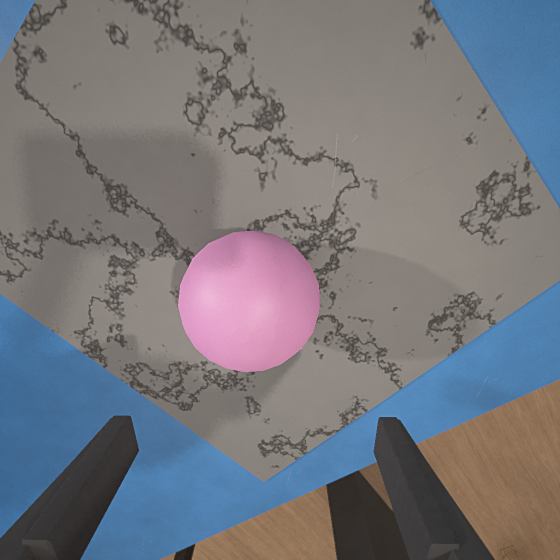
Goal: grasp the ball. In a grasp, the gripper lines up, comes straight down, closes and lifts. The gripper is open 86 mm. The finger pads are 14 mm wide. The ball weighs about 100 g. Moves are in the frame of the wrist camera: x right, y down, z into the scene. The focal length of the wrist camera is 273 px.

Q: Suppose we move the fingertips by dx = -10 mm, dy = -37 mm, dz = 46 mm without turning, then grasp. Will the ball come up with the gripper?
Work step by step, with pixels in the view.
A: Open fingertips: (162, 315) and (325, 315)
Their height above the table: 31 mm
Way in: clear.
The fingers overlap it by 37 mm from their tips.
Width at the pads: 68 mm
Once gripped, the pads press on it about 10° from head-on.
Weight: about 100 g
Center of mass: (251, 299), 10 mm horizontally from the middle of where it's gripped
The pads can hold that.
Answer: Yes

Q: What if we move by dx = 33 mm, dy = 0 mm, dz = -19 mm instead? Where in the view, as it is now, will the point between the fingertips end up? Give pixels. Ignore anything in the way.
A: (364, 471)

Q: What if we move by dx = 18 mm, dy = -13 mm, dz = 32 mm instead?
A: (298, 369)

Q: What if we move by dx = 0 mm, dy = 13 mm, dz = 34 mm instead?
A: (261, 422)

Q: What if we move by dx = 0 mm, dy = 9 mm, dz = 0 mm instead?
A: (255, 457)

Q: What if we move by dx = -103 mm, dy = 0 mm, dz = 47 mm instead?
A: (68, 384)

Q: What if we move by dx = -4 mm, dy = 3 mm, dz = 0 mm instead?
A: (244, 442)

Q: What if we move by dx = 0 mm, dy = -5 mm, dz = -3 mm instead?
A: (254, 423)
